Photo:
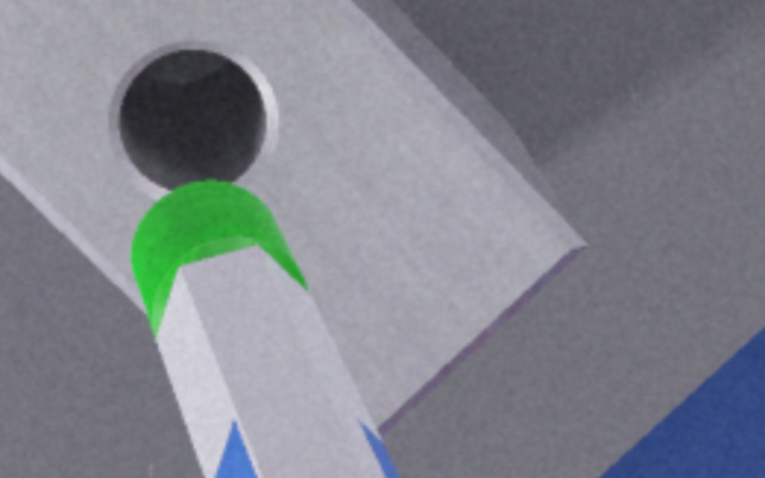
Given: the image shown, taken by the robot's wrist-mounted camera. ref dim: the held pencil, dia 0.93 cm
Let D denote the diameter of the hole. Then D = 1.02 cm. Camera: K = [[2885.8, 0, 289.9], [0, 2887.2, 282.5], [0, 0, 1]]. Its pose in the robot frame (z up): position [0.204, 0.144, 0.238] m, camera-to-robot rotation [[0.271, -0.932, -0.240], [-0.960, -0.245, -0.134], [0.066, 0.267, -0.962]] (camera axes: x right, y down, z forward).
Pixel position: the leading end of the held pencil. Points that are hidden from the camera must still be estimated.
(203, 245)
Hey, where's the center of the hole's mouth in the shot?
(193, 124)
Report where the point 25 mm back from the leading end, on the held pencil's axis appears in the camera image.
(278, 423)
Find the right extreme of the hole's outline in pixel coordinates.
(267, 123)
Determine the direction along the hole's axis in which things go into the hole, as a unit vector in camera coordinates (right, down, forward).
[-0.07, -0.27, 0.96]
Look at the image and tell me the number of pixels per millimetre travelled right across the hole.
14.6
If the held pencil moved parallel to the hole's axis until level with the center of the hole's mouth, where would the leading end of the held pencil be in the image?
(192, 165)
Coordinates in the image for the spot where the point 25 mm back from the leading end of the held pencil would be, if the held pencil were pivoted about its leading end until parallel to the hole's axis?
(221, 365)
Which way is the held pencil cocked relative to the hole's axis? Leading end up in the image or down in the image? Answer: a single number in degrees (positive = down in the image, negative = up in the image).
-8
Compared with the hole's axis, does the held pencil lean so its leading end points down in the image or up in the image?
up
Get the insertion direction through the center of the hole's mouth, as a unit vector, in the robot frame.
[0.00, 0.00, -1.00]
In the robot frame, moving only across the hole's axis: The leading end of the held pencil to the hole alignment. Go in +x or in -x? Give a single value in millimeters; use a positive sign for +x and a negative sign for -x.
3
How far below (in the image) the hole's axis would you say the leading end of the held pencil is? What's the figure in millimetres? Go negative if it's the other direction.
3
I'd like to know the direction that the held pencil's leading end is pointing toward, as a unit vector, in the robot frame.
[0.10, 0.15, -0.98]
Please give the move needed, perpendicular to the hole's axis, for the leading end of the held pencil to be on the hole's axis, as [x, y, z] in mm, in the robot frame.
[2.8, 0.7, 0.0]
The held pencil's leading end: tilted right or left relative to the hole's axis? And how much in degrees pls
left, 7°
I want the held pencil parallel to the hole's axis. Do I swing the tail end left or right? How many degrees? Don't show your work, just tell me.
left, 7°
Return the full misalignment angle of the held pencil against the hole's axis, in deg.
11°
